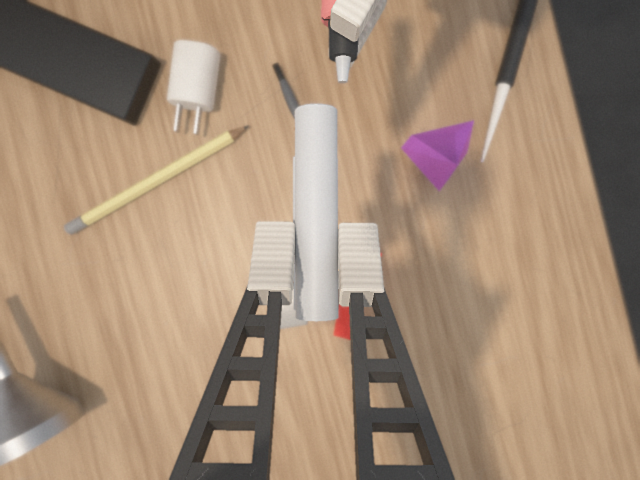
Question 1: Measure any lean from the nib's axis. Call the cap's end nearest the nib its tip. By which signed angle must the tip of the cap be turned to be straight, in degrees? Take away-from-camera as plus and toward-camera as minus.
-4°
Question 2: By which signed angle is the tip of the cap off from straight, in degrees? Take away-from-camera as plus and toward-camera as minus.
+4°
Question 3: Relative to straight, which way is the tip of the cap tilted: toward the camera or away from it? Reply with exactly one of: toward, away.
away
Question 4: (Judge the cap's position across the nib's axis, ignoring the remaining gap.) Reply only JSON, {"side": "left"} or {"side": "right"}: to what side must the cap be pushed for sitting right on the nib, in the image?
{"side": "right"}
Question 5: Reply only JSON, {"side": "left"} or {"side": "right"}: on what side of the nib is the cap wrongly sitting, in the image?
{"side": "left"}
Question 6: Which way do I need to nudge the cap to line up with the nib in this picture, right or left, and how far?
Right, 7.0 mm
